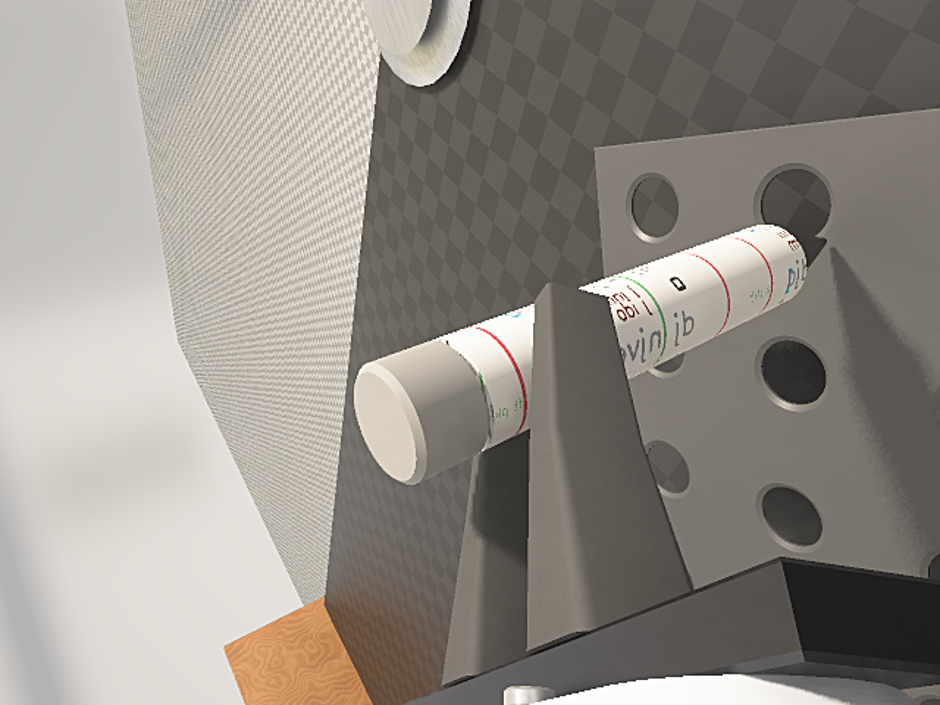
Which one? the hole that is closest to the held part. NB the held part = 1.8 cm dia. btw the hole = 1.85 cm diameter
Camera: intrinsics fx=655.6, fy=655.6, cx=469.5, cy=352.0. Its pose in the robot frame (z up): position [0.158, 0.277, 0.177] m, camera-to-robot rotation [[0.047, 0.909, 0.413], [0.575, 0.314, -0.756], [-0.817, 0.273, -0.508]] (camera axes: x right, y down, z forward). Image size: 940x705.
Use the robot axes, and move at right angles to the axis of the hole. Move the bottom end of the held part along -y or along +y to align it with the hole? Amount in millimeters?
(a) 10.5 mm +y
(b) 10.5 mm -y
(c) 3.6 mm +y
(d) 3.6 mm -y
b

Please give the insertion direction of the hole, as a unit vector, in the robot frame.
[0.00, 0.00, -1.00]

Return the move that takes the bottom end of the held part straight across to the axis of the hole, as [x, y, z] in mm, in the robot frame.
[-6.3, -10.5, 0.0]

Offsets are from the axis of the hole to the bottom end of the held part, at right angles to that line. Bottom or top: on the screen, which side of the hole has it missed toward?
bottom

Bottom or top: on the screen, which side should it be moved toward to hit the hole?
top

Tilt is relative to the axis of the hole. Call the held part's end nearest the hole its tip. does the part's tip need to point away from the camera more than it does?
no

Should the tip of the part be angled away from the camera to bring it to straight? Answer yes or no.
no

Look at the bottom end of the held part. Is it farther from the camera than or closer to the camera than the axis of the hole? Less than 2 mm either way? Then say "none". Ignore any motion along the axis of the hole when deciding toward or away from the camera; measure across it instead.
Closer

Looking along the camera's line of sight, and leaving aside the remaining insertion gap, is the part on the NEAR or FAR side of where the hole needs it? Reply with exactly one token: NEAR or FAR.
NEAR
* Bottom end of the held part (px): (823, 241)
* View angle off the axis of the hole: 31°
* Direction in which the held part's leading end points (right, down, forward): [0.78, -0.30, 0.55]
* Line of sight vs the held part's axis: 28°
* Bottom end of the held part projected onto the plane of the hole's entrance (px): (828, 239)
